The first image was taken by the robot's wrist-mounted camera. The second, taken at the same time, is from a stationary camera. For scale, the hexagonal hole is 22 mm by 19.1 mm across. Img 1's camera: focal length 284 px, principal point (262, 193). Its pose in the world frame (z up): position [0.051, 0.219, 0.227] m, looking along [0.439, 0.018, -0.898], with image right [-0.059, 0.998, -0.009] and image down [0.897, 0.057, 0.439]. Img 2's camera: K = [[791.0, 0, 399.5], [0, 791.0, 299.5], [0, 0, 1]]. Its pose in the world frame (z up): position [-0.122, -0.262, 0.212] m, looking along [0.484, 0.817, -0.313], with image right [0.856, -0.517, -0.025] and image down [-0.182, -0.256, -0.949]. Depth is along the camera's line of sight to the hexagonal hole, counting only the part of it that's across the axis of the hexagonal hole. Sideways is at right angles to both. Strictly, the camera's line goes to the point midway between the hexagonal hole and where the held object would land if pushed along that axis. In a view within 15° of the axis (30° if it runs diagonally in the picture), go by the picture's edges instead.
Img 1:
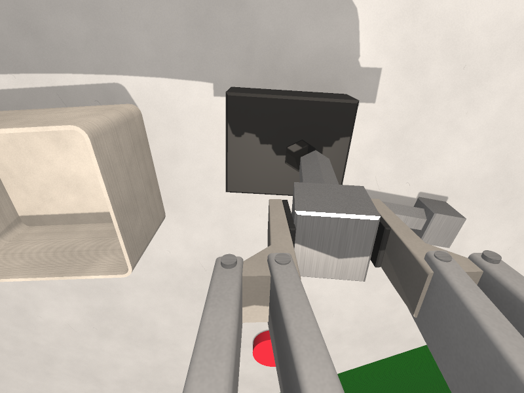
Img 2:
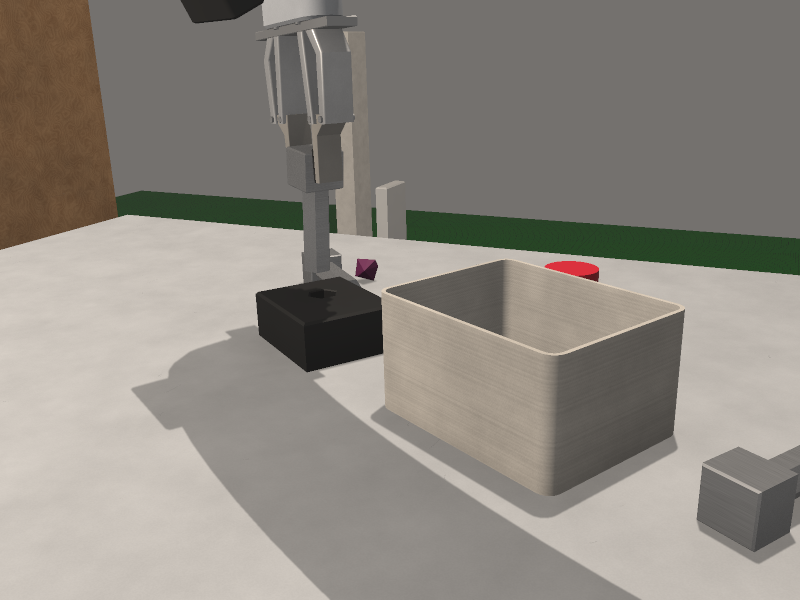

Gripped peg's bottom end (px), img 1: (313, 165)
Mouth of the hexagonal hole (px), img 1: (300, 156)
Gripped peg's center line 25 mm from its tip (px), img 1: (317, 180)
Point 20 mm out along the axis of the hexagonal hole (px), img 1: (303, 166)
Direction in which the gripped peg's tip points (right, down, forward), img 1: [0.09, -0.43, 0.90]
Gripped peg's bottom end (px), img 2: (317, 268)
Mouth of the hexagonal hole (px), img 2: (322, 293)
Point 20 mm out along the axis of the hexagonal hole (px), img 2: (321, 267)
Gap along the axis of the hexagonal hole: 18 mm
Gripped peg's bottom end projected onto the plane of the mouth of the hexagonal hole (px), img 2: (318, 291)
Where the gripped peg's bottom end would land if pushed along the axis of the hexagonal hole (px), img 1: (310, 156)
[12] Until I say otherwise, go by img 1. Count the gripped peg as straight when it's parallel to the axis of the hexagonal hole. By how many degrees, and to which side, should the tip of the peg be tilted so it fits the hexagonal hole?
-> 4° to the left
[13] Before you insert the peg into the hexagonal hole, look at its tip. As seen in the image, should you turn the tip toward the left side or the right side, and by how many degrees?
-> The left side, 4 degrees
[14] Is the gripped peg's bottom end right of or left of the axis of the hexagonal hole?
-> Right
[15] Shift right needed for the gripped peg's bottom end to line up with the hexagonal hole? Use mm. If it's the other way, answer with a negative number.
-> -6
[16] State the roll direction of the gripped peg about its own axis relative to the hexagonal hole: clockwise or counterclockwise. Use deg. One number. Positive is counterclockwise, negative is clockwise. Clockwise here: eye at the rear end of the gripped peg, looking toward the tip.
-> 2
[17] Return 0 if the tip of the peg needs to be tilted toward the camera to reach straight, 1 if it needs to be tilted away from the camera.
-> 0
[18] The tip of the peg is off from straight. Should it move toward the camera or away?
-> toward
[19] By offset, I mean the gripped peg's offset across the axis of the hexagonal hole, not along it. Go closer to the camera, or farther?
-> Closer.
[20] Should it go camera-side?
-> Yes.
